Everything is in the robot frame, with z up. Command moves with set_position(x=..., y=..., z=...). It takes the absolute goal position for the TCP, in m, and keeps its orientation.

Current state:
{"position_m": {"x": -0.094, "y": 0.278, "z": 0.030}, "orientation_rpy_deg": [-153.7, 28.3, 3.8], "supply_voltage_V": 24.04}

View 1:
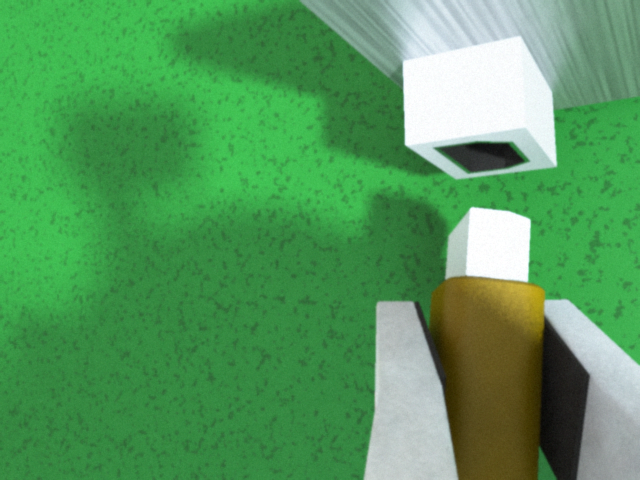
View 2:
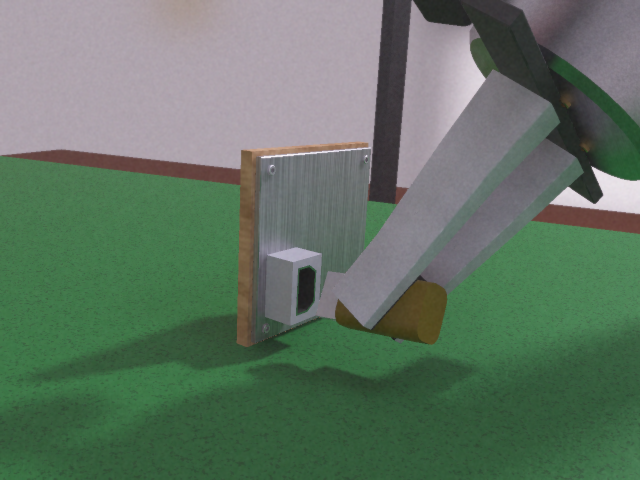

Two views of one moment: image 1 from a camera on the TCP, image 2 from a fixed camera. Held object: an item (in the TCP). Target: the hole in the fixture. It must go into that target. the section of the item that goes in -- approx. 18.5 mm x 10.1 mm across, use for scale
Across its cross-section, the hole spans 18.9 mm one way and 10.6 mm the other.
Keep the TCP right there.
set_position(x=-0.094, y=0.278, z=0.030)
